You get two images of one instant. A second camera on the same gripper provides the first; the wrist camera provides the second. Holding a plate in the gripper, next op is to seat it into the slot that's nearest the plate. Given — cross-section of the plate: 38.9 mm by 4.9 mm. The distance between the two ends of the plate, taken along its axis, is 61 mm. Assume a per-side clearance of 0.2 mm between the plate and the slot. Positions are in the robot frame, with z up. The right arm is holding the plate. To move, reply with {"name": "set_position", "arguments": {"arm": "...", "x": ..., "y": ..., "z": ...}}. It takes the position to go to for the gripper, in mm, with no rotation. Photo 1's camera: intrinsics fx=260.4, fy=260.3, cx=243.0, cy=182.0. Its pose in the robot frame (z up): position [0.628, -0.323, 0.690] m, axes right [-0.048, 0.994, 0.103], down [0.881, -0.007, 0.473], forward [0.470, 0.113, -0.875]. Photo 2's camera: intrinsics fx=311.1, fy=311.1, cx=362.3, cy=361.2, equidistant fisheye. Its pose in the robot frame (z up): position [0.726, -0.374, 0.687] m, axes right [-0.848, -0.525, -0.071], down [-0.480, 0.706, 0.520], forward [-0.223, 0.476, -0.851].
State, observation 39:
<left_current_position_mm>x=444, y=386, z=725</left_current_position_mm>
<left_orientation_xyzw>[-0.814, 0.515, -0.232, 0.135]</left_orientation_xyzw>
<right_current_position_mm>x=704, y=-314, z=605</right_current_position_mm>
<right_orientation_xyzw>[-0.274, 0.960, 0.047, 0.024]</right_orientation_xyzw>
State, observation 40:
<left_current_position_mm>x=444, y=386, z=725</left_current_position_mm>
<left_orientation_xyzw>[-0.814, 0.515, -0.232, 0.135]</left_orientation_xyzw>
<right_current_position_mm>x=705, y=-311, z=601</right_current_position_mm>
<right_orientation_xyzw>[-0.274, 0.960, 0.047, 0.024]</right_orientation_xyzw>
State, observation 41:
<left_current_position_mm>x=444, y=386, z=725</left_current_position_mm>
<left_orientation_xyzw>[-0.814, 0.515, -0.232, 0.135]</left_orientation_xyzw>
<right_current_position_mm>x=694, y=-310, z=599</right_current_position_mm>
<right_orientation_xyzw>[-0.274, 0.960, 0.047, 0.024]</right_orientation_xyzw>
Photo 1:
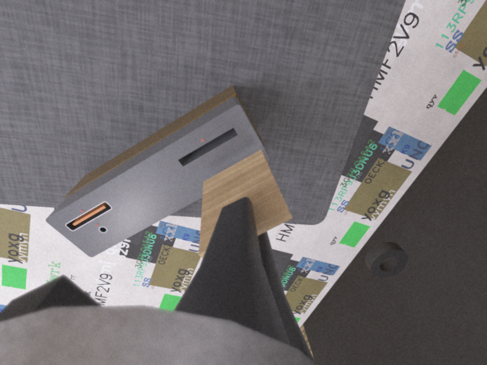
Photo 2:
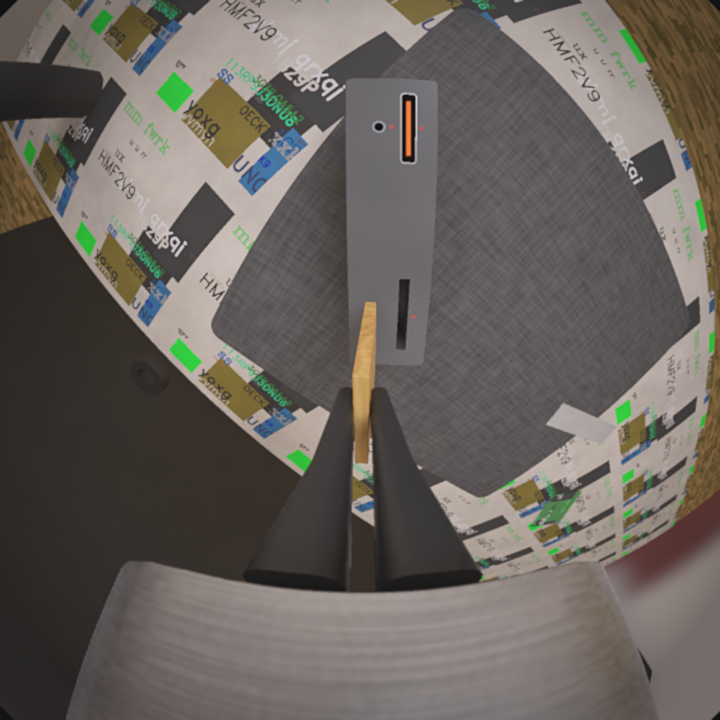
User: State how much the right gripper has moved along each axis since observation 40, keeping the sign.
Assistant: x=-11, y=1, z=-2
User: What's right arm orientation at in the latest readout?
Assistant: [-0.274, 0.960, 0.047, 0.024]
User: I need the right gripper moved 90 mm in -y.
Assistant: {"name": "set_position", "arguments": {"arm": "right", "x": 694, "y": -400, "z": 599}}
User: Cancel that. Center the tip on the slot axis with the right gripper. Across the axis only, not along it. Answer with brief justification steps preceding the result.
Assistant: Now at x=694, y=-310, z=599
Move by x=-9, y=-15, z=0
x: 694 - 9 = 685
y: -310 - 15 = -325
z: 599 + 0 = 599
So: {"name": "set_position", "arguments": {"arm": "right", "x": 685, "y": -325, "z": 599}}
